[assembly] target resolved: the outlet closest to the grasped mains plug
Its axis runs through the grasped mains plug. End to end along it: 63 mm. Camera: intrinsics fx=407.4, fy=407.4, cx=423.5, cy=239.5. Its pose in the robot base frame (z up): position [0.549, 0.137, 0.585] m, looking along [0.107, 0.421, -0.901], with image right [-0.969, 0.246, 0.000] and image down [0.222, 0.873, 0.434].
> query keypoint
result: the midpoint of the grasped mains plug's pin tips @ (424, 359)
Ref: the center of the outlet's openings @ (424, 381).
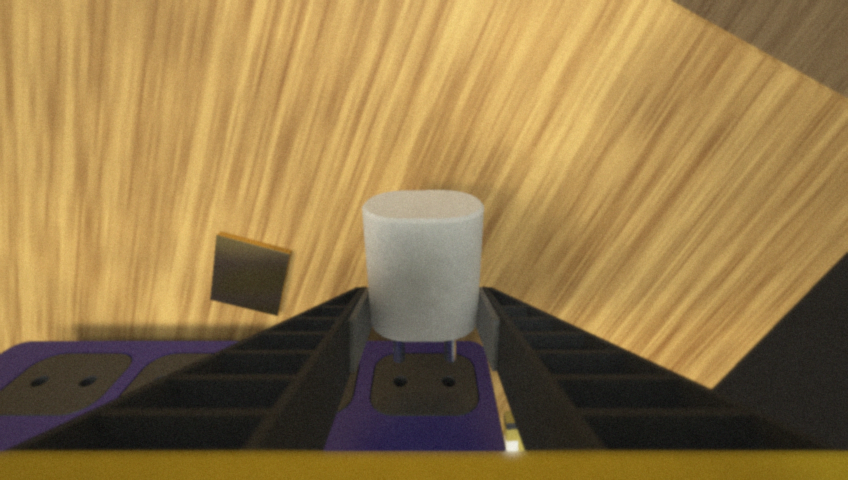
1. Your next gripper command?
It's lined up and straight, so slide it straight in.
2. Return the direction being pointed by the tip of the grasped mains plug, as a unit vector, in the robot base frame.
[0.24, 0.97, -0.01]
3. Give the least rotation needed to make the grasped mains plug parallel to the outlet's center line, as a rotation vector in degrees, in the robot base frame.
[0, 0, 0]
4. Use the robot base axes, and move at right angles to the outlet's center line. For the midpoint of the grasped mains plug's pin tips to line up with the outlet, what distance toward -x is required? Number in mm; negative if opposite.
0
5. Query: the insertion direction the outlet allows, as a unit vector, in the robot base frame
[0.25, 0.97, 0.00]
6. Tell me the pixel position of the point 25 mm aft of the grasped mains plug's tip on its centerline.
(424, 305)
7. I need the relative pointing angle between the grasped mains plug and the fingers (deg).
72
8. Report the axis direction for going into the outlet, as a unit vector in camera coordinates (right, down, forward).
[0.00, 0.90, 0.43]
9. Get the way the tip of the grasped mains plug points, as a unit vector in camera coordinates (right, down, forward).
[0.01, 0.90, 0.44]
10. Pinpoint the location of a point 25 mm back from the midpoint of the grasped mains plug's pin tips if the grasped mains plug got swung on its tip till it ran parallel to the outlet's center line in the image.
(424, 304)
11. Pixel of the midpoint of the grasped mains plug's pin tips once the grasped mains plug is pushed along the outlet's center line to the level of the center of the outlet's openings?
(424, 381)
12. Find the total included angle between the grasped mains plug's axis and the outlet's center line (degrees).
1
